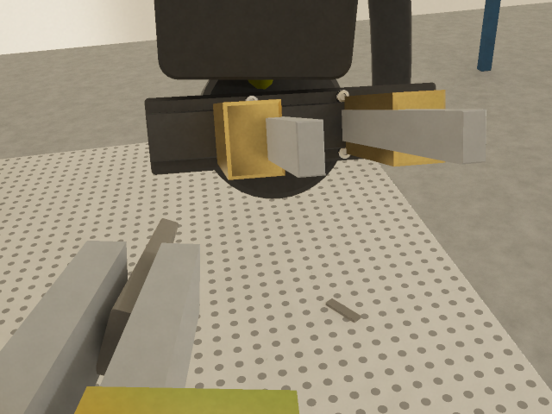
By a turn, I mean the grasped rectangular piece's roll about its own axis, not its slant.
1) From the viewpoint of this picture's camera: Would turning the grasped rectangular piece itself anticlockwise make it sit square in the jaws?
yes
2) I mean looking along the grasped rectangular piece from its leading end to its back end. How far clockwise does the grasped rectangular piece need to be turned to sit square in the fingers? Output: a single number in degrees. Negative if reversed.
15
